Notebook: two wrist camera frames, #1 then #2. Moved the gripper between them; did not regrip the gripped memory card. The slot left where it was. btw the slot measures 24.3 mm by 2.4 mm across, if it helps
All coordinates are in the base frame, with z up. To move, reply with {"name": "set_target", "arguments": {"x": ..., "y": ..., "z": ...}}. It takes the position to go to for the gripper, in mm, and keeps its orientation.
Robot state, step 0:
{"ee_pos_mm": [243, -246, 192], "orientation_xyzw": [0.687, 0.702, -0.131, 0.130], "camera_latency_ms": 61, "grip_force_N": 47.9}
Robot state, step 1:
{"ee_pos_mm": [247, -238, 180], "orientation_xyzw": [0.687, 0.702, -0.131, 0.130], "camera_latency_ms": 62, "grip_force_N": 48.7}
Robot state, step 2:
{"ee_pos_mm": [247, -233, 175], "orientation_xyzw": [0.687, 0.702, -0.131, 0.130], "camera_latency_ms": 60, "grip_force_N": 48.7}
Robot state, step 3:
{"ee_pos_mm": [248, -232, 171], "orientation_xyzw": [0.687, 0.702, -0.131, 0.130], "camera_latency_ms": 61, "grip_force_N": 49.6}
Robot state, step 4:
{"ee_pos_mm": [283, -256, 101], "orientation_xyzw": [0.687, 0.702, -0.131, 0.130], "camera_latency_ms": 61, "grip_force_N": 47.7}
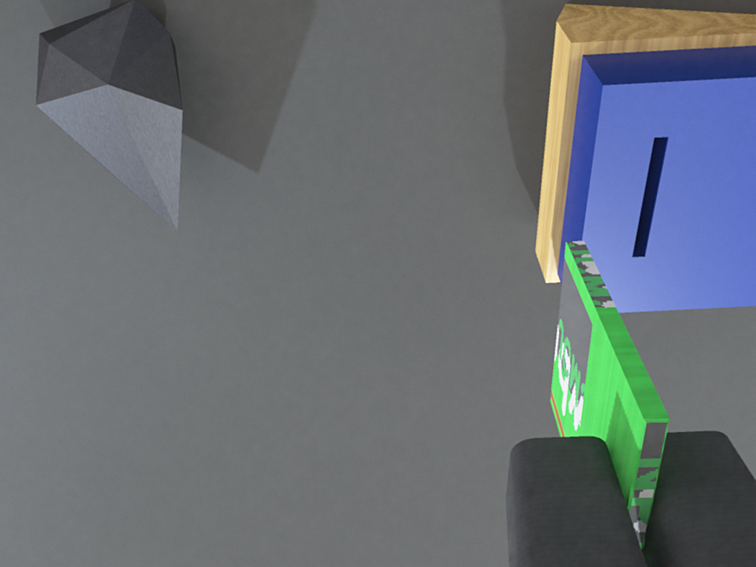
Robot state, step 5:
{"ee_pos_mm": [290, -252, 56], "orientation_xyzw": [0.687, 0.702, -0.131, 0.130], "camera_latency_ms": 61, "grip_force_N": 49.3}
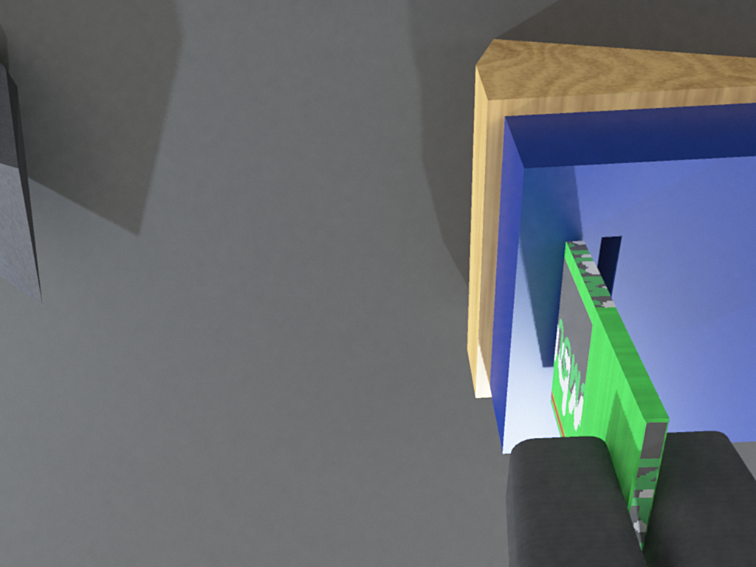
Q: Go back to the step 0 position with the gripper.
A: {"name": "set_target", "arguments": {"x": 243, "y": -246, "z": 192}}
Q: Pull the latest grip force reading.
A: 49.3 N
